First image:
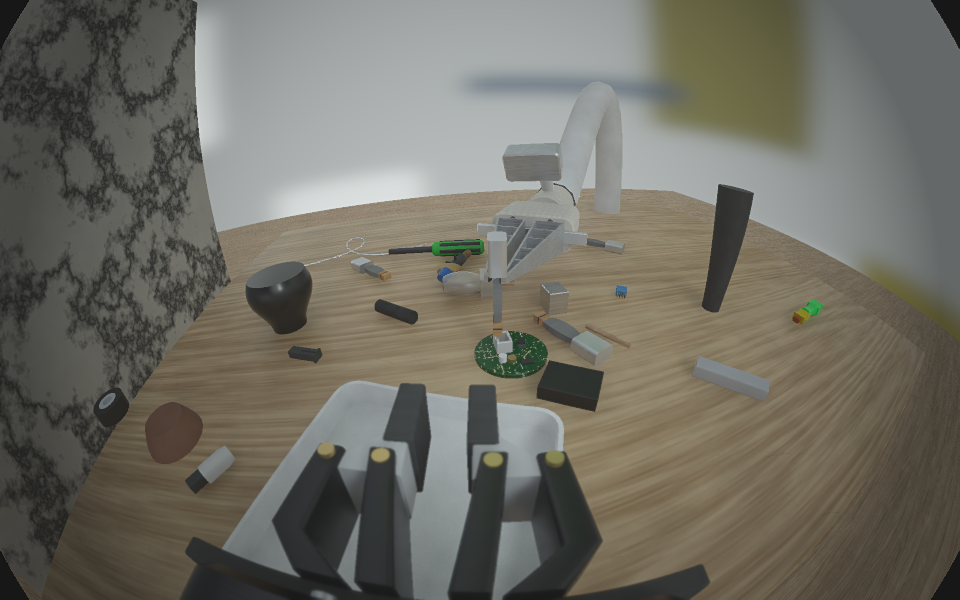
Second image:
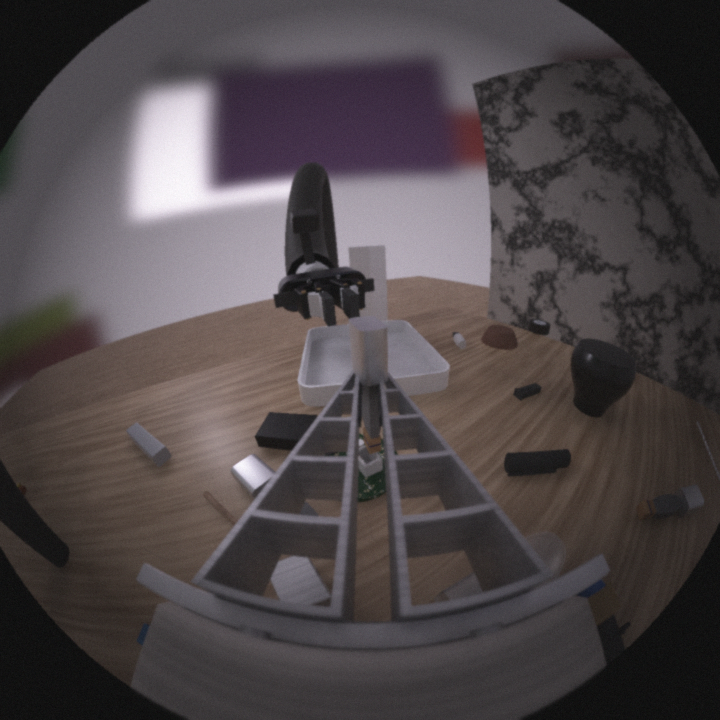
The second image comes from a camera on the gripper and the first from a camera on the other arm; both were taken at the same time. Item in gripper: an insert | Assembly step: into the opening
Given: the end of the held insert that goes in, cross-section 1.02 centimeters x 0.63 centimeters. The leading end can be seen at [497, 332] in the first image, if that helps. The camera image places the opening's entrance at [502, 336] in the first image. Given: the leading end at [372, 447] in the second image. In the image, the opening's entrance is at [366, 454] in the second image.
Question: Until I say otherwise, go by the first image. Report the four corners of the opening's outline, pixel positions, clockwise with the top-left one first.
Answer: [496, 333], [505, 331], [509, 340], [499, 341]

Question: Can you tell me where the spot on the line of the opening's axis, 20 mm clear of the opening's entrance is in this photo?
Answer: [502, 312]

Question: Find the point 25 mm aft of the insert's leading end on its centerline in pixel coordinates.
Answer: [497, 301]

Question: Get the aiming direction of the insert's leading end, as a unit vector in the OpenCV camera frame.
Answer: [0.03, 0.88, 0.47]

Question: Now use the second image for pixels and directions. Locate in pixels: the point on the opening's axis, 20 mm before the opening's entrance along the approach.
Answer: [365, 428]

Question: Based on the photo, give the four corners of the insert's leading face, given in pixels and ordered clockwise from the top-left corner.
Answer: [364, 442], [374, 440], [380, 451], [369, 454]

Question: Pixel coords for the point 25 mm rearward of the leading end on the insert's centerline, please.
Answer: [370, 411]

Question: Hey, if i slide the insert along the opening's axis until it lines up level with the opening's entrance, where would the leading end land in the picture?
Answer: [372, 452]

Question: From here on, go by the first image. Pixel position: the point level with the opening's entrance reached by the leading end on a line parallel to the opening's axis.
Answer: [497, 337]

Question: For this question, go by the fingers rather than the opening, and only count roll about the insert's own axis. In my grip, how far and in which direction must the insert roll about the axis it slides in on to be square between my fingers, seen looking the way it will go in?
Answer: 18° clockwise

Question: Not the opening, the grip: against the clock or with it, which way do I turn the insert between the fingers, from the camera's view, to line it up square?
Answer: with

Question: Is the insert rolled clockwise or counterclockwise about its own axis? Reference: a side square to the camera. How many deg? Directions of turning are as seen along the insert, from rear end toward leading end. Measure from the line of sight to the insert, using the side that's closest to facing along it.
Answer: Can't tell exactly from this view: probably between 15 deg clockwise and 14 deg counterclockwise. A closer look or another angle would help.

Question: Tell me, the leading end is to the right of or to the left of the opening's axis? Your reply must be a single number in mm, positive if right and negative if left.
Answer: -3.4

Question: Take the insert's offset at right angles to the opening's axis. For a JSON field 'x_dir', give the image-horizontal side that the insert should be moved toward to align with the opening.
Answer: right
